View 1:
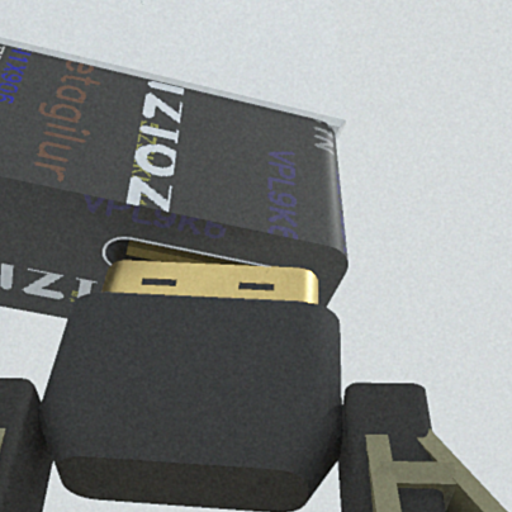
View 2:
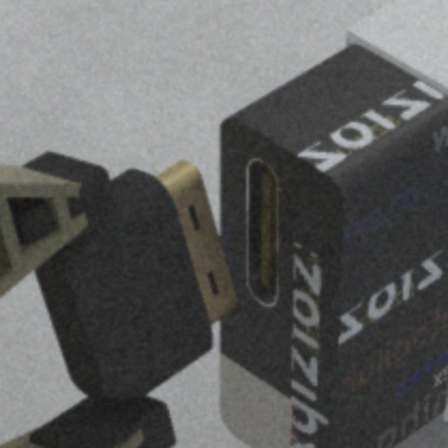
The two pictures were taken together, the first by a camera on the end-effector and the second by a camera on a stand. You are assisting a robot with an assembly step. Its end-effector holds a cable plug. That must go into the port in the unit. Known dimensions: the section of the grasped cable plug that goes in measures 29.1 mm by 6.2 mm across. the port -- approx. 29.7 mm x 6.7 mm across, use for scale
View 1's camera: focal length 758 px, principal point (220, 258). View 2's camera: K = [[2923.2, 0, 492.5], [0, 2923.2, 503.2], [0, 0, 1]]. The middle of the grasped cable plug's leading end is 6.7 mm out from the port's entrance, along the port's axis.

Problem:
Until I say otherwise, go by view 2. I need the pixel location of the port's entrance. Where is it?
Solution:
(262, 233)

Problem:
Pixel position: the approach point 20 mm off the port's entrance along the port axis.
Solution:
(176, 287)

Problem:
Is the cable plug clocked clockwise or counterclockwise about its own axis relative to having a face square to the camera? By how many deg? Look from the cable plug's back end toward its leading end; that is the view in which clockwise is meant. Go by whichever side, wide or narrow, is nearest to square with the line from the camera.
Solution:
33 degrees clockwise

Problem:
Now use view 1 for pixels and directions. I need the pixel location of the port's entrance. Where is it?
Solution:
(203, 269)

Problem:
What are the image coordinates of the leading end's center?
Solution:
(211, 278)

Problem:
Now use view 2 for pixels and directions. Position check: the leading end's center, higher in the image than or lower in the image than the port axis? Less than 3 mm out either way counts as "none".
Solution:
higher

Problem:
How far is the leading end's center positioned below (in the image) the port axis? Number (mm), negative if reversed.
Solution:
-4.5

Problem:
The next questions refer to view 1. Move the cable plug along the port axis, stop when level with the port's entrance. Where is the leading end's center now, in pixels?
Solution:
(213, 243)

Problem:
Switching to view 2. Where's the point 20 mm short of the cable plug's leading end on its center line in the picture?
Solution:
(120, 294)

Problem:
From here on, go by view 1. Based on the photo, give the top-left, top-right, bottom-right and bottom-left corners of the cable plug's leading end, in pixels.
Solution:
(106, 258), (317, 267), (315, 298), (112, 289)

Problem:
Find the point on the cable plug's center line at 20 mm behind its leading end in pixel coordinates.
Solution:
(194, 400)

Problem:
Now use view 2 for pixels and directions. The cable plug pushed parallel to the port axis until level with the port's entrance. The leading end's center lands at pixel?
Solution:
(237, 217)

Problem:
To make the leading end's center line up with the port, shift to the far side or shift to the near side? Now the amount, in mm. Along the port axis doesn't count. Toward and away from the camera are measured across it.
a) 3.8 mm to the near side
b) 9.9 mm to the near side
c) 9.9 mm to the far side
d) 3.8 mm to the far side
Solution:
a

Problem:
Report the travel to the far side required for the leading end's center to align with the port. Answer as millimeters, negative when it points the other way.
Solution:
-3.8

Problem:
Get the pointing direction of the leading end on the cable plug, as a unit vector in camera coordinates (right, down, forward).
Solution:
[0.67, -0.53, 0.52]

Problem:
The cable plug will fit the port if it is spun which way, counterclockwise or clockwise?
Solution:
clockwise

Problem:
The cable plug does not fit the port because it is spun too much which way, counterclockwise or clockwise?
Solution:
counterclockwise

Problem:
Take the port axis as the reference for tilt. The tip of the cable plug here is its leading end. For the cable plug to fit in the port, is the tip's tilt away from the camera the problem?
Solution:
No

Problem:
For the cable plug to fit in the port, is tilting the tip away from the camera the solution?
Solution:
Yes

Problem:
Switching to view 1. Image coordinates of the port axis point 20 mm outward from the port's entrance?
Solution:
(195, 382)

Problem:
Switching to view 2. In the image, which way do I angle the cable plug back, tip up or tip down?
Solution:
Tip down

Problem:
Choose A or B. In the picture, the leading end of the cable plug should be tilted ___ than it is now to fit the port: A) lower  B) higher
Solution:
A

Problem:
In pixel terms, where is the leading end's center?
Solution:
(209, 235)
